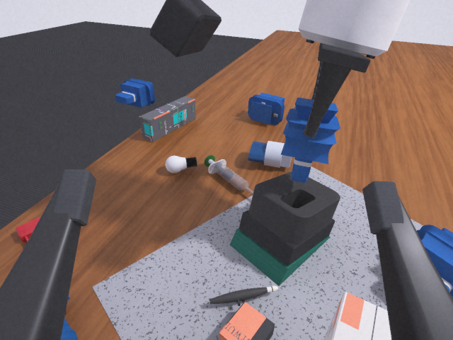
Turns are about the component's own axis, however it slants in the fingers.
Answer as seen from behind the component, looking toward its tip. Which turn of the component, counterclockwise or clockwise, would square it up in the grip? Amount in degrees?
0 degrees
